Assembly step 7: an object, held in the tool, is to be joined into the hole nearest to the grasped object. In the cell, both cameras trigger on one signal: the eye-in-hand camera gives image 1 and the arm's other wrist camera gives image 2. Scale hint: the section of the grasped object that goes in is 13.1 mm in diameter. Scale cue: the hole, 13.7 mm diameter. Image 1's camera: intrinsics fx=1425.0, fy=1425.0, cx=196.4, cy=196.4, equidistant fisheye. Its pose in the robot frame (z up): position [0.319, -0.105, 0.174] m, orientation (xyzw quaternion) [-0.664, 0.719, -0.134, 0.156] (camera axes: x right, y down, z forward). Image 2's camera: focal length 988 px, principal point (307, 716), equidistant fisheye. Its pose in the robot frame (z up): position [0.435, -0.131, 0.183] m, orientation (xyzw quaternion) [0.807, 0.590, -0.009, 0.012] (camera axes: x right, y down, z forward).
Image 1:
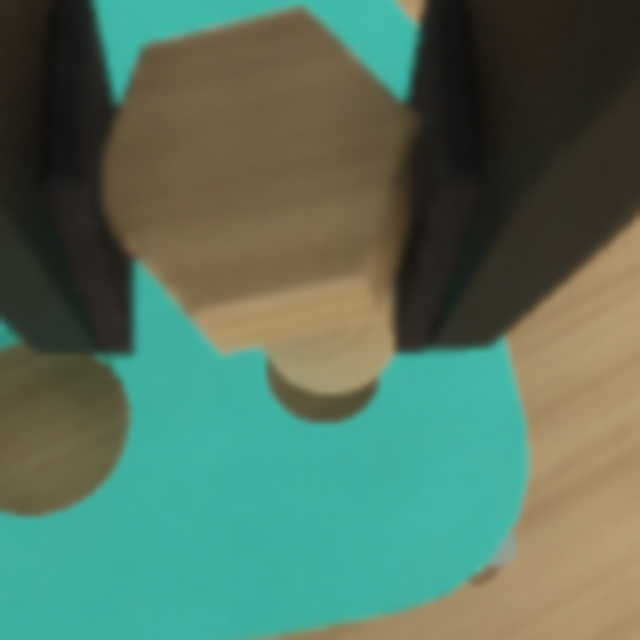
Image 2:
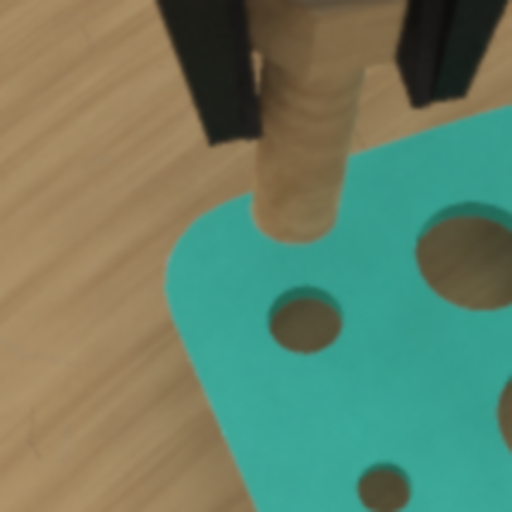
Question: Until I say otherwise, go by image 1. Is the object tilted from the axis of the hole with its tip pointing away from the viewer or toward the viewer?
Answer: away
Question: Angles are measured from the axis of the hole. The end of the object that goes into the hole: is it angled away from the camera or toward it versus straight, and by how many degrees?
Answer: Away from the camera, 8°
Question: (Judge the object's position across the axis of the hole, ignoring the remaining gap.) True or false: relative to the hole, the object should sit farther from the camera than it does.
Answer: True
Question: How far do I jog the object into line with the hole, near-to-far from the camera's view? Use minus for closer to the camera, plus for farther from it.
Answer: +5 mm
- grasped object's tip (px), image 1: (331, 325)
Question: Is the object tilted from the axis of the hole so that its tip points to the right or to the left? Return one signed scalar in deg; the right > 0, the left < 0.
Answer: 7
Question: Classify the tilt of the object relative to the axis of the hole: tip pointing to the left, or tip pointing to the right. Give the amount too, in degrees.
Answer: right, 7 degrees
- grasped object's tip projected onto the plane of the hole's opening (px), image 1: (319, 412)
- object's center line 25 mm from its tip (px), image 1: (299, 260)
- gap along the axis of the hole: 32 mm
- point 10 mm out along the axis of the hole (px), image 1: (327, 341)
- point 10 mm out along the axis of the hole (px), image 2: (303, 297)
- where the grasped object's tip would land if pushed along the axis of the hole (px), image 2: (301, 292)
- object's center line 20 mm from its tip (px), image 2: (305, 126)
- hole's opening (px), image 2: (305, 319)
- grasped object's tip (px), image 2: (294, 210)
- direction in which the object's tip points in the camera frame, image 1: [0.19, 0.29, 0.94]
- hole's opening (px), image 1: (324, 367)
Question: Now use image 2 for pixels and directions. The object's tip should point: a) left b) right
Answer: b
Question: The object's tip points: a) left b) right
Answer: a
